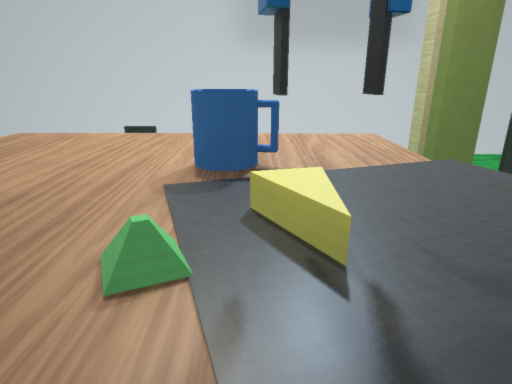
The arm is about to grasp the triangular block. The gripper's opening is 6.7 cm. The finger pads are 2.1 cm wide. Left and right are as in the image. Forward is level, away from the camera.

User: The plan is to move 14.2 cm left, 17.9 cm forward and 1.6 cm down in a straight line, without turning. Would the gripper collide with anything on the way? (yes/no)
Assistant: yes
